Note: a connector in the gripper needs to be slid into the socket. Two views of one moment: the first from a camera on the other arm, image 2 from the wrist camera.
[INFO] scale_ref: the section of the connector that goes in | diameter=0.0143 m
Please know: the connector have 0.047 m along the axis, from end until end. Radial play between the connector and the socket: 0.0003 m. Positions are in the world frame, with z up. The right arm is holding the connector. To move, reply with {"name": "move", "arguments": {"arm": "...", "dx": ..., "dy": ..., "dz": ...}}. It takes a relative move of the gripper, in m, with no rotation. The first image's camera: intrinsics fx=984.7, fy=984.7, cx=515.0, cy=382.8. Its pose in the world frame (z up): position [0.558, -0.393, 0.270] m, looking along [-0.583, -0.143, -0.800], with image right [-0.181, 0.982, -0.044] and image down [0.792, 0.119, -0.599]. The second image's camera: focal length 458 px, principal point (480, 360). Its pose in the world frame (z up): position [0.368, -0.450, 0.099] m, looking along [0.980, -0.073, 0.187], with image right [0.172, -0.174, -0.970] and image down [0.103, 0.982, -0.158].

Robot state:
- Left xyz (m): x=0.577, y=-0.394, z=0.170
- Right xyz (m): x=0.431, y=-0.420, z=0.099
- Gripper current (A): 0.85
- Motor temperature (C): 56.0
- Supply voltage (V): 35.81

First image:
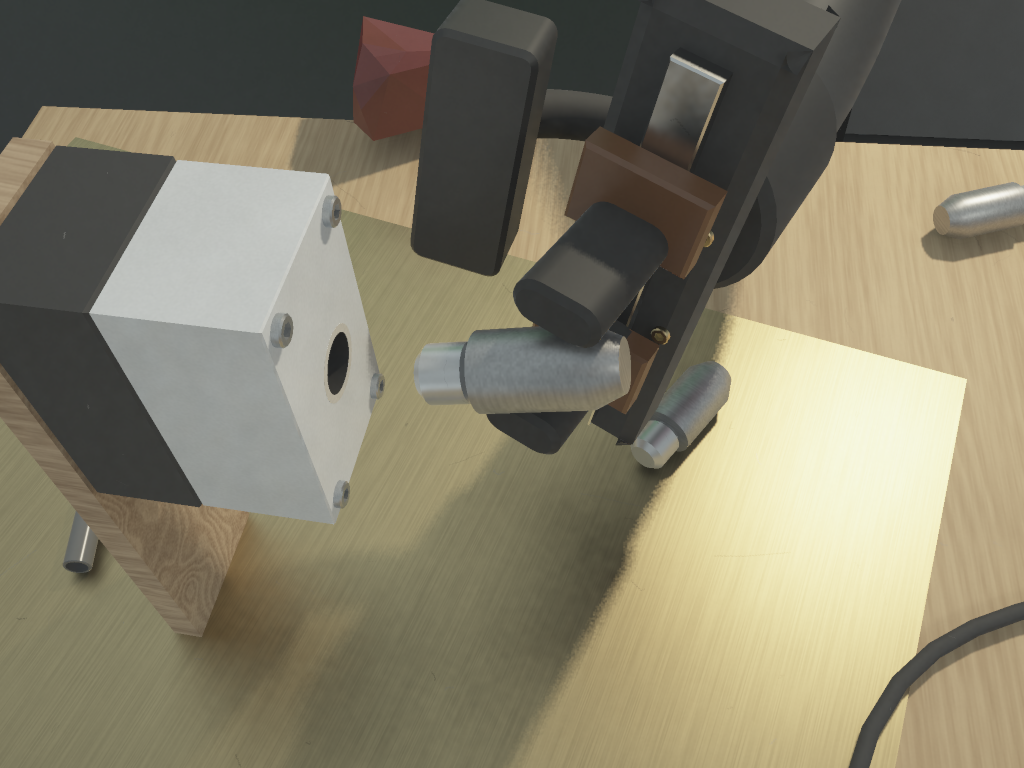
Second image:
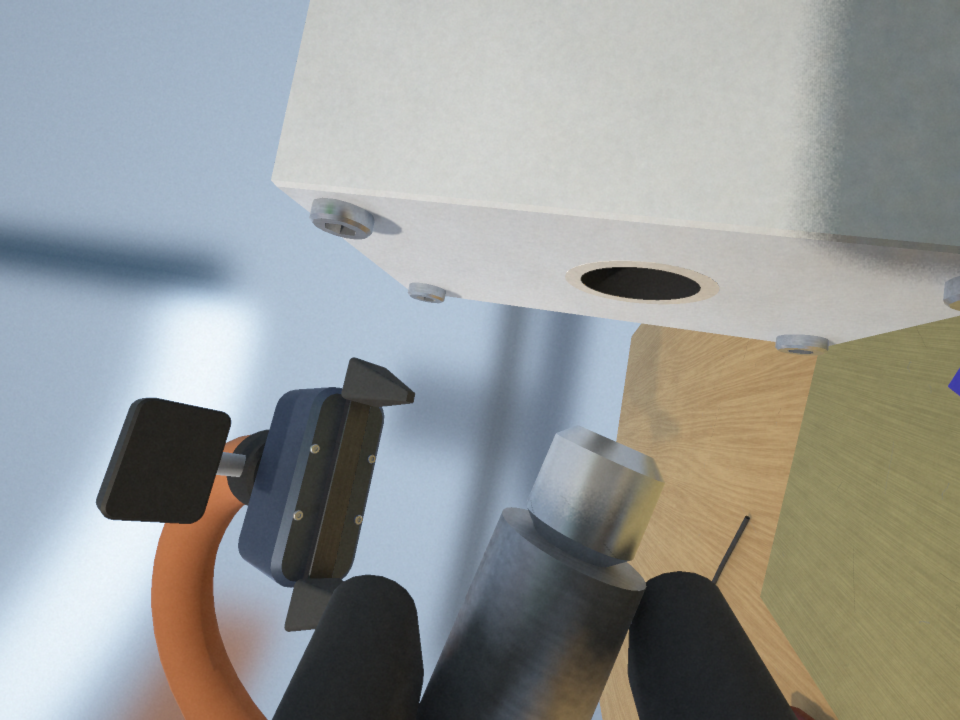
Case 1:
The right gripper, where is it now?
x=0.431, y=-0.420, z=0.099

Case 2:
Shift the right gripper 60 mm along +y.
{"name": "move", "arguments": {"arm": "right", "dx": 0.000, "dy": 0.060, "dz": 0.000}}
